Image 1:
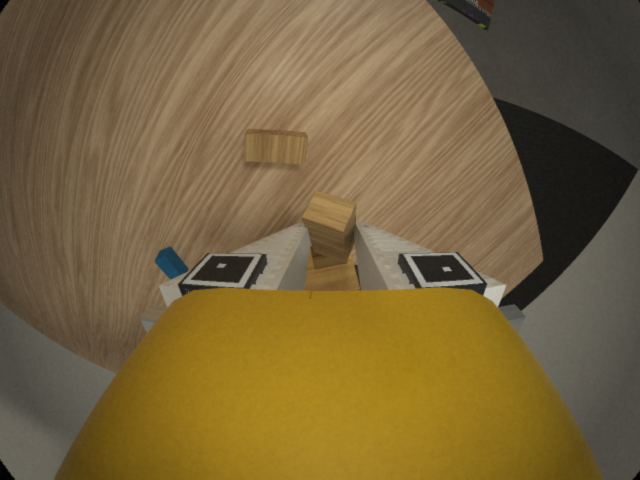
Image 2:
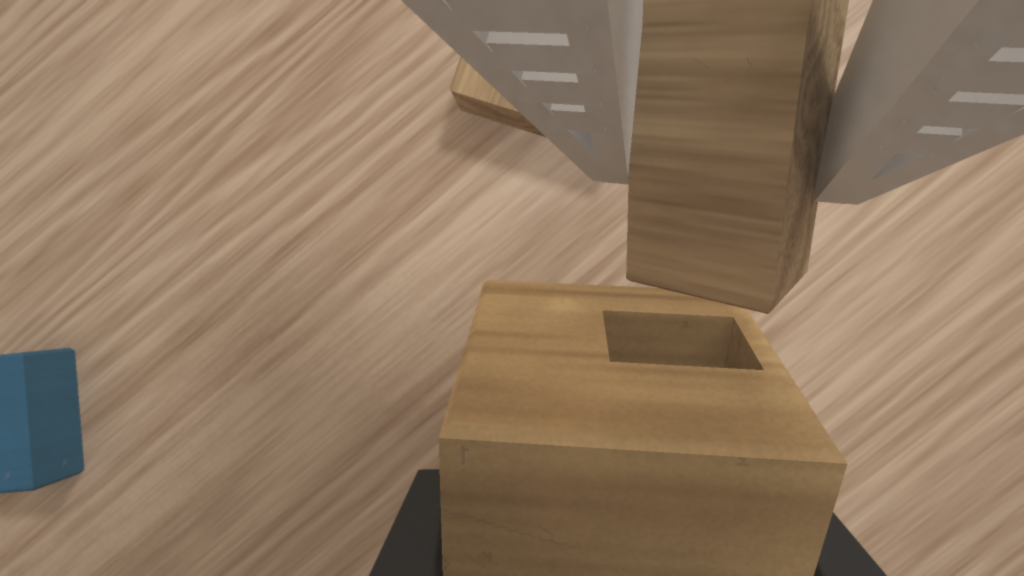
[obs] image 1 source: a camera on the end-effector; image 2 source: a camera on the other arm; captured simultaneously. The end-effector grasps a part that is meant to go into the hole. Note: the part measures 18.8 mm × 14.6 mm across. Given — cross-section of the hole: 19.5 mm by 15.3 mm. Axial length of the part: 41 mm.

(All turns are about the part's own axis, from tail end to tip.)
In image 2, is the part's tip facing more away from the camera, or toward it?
away
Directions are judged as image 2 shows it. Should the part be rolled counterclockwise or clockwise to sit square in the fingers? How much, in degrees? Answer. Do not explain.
counterclockwise, 23°
